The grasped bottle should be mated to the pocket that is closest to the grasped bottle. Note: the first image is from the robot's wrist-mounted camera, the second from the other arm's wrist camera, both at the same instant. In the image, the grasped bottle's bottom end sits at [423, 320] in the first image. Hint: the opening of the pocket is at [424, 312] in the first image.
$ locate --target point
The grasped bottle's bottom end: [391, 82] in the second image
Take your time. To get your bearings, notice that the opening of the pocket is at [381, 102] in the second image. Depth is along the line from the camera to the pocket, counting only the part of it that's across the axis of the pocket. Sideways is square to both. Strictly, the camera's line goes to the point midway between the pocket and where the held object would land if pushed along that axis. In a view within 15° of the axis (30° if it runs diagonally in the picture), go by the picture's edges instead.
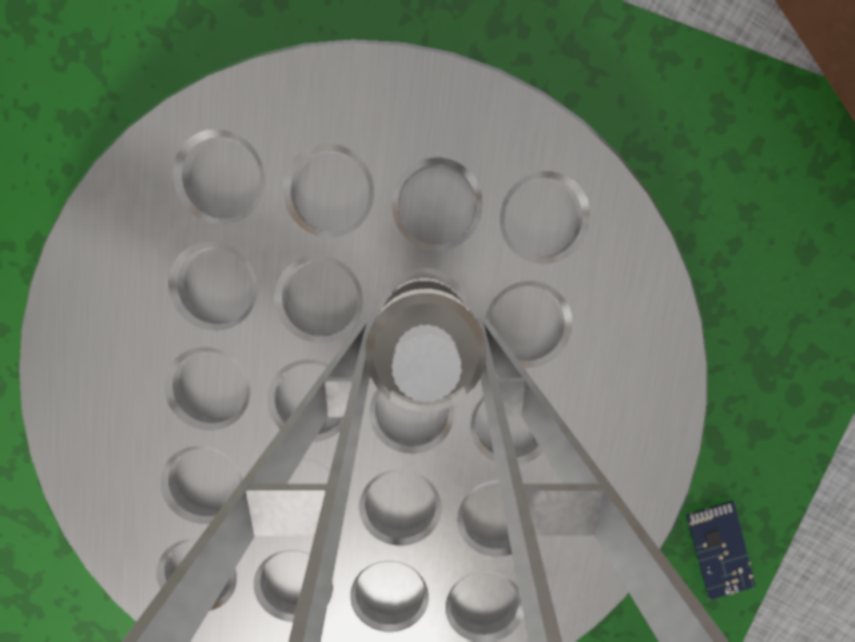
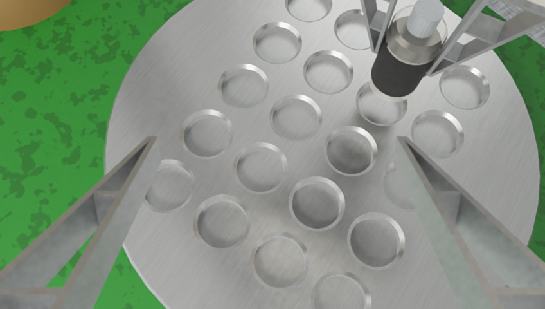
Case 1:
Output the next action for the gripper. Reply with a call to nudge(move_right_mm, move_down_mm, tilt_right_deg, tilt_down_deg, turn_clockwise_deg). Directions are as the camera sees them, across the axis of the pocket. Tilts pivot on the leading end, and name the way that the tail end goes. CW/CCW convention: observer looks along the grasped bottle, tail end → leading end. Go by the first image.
nudge(0.0, 0.2, -1, 0, 0)
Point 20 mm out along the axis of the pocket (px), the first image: [423, 320]
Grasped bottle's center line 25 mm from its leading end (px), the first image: [424, 334]
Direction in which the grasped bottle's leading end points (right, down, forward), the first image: [-0.01, -0.16, 0.99]
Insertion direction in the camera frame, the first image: [0.00, -0.16, 0.99]
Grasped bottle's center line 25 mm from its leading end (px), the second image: [404, 58]
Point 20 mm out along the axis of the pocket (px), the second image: [389, 85]
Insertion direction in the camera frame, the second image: [-0.02, 0.36, 0.93]
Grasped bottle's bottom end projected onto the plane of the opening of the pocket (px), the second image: [381, 101]
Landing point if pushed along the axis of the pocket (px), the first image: [424, 311]
